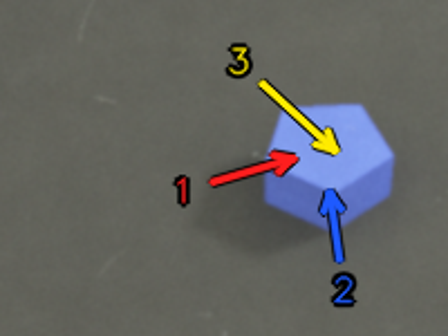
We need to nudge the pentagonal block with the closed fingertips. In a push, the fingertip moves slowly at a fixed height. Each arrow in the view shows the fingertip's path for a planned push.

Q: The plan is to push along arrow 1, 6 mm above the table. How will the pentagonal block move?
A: It slides, and turns clockwise by about 20° (seen from above).
